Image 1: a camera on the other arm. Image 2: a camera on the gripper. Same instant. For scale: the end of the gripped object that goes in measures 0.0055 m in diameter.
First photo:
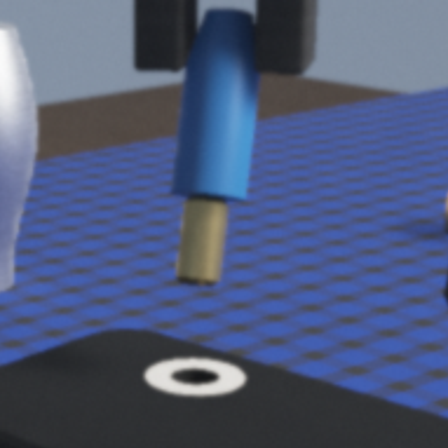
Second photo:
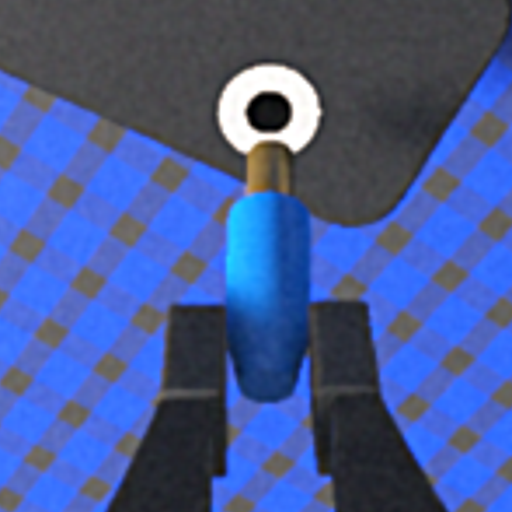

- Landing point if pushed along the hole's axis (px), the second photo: (269, 111)
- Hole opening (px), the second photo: (269, 112)
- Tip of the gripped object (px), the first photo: (196, 285)
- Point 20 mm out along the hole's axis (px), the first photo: (198, 221)
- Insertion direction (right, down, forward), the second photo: [-0.02, -0.56, 0.83]
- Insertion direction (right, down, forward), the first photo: [0.04, 0.95, 0.31]
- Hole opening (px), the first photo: (194, 376)
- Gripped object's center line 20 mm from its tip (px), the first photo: (216, 123)
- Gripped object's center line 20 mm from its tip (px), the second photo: (268, 282)
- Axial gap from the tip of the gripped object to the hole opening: 12 mm
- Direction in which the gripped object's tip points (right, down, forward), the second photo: [0.01, -0.81, 0.58]
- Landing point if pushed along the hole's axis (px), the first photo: (194, 377)
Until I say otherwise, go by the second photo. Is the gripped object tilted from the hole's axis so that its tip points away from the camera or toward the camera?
Toward
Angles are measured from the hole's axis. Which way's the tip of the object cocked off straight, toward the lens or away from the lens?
Toward
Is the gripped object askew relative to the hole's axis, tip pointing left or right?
Right
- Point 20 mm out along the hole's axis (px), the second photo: (272, 181)
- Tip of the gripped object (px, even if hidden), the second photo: (271, 150)
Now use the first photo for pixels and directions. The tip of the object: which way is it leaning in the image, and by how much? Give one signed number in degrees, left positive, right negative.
6°
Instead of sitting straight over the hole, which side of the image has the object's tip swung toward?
Left
